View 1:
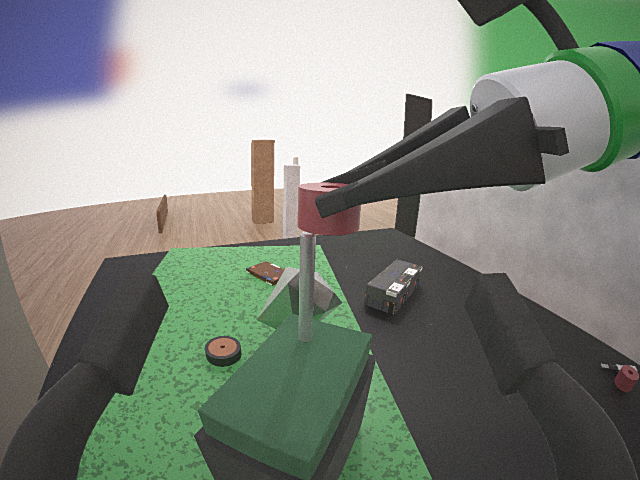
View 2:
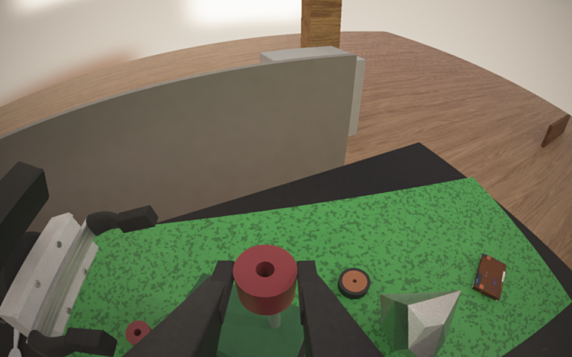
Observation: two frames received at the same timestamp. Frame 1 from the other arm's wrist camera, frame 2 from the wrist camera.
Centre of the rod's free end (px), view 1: (308, 232)
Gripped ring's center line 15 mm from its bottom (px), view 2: (265, 274)
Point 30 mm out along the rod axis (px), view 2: (268, 244)
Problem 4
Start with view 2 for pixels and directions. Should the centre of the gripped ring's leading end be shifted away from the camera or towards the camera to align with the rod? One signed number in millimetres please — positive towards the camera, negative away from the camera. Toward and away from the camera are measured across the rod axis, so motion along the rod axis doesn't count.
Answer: -9.4
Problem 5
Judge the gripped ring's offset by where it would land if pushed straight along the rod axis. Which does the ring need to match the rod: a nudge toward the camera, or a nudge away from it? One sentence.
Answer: It needs a nudge away from the camera.
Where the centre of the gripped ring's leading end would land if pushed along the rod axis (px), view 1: (328, 234)
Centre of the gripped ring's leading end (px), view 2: (266, 289)
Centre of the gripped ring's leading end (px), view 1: (328, 226)
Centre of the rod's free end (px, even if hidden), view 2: (271, 278)
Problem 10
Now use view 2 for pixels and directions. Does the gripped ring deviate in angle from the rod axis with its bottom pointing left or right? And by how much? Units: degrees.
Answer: Left, 1 degree
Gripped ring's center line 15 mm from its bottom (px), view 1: (329, 195)
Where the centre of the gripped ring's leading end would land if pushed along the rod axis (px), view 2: (266, 293)
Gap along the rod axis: 4.2 mm
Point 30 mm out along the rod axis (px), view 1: (310, 171)
